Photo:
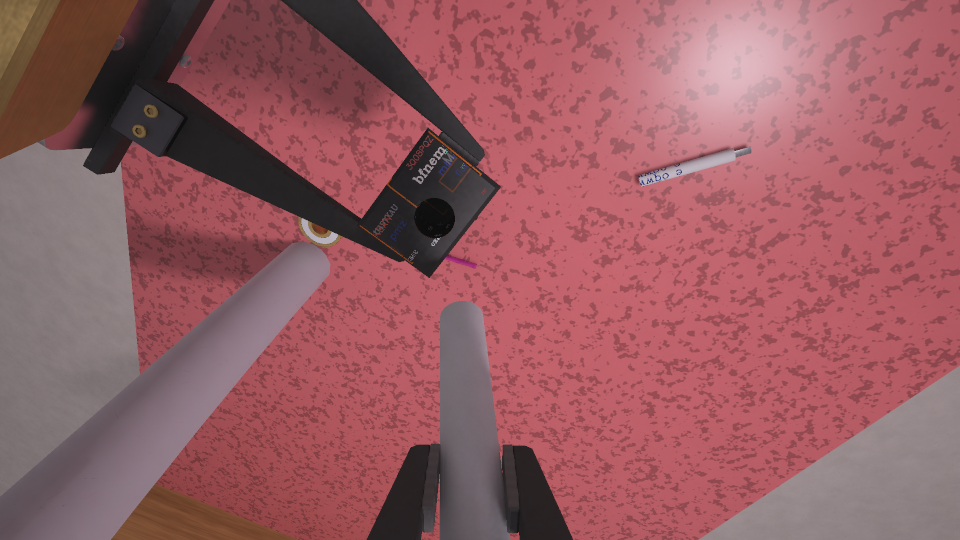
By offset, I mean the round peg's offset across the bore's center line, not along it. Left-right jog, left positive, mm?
9.3 mm

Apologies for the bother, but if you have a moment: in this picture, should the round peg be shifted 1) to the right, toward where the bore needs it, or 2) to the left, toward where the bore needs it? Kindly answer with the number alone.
2

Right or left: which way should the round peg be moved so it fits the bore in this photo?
left

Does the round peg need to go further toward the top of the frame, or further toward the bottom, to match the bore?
Further toward the top

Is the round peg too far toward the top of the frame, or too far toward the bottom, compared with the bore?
Too far toward the bottom

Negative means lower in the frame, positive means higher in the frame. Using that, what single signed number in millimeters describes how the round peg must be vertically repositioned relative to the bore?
+30.3 mm

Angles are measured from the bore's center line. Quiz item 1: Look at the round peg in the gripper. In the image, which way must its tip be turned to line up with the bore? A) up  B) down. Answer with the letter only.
B
